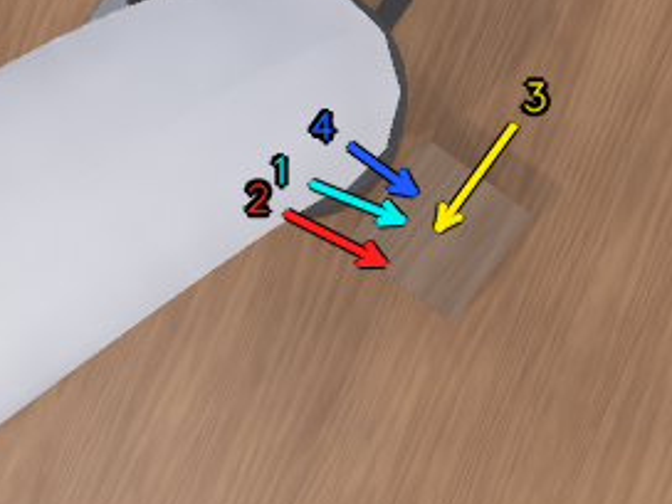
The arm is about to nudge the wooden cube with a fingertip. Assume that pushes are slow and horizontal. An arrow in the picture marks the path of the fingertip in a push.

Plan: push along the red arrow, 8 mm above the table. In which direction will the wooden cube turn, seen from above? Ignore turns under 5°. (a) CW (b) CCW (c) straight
b
